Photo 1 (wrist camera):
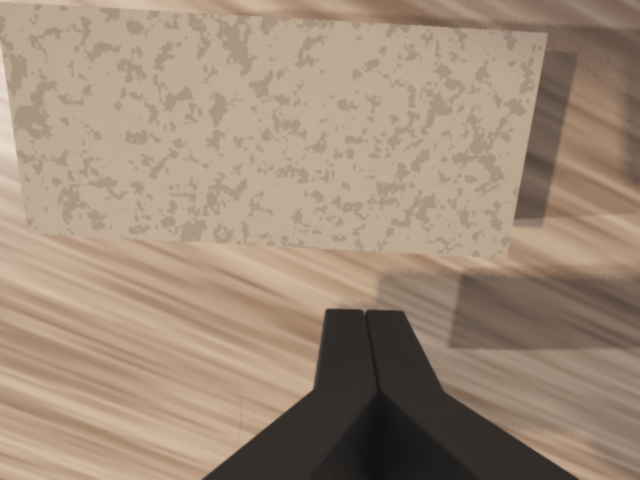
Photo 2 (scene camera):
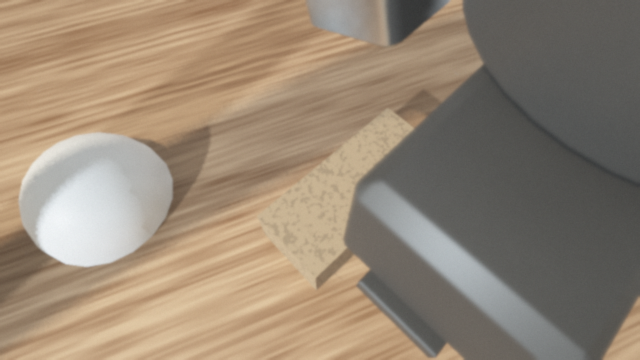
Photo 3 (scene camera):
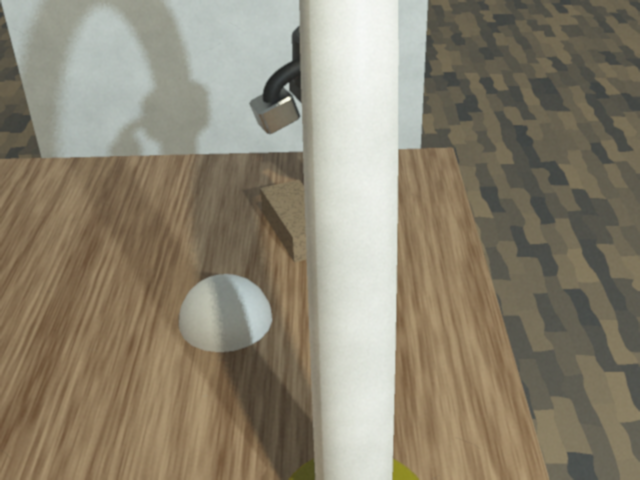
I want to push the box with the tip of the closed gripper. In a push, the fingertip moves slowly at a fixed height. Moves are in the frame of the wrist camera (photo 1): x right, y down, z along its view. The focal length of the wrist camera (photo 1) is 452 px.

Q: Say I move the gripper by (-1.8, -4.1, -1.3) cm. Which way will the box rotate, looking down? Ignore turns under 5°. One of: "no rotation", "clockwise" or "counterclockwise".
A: no rotation

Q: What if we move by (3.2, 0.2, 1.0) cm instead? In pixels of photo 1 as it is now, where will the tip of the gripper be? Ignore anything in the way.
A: (493, 350)

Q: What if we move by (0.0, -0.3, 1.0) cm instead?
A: (357, 332)

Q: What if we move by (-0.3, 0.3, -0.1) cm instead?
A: (347, 372)
